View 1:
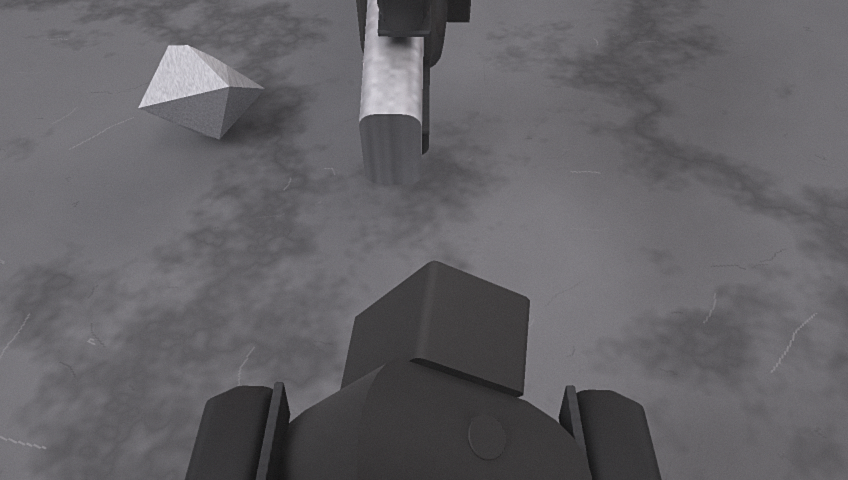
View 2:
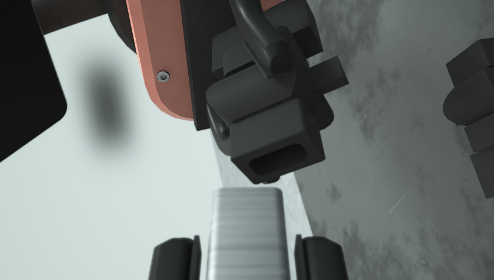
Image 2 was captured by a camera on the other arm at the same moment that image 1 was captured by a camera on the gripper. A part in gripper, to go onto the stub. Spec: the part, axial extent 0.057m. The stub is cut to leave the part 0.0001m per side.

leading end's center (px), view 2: [278, 160]
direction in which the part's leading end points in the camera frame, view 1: [0.14, -0.85, 0.51]
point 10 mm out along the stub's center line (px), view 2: [247, 165]
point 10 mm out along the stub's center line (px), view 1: [389, 222]
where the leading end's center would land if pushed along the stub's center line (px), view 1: [437, 187]
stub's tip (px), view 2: [247, 198]
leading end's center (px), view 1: [437, 308]

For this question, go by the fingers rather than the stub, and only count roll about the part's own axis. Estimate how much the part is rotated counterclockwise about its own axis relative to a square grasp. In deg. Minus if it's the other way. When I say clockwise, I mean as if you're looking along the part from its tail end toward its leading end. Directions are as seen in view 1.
-29

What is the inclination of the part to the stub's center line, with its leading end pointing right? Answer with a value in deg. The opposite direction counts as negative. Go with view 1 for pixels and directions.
+7
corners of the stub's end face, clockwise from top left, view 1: [357, 113], [421, 114], [421, 184], [366, 184]
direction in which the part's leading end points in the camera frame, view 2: [0.04, 0.75, -0.66]
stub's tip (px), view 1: [391, 151]
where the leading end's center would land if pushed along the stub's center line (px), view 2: [283, 216]
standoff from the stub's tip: 17 mm

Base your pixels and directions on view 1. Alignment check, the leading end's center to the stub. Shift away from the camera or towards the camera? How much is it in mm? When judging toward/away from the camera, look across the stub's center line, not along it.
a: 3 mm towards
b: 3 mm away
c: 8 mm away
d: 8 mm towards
d

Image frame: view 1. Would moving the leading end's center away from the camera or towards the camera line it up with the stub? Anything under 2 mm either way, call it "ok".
towards

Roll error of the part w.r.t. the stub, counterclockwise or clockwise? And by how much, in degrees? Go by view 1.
29 degrees clockwise

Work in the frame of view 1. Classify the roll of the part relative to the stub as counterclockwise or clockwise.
clockwise
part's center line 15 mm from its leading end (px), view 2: [273, 117]
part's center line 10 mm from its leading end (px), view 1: [426, 386]
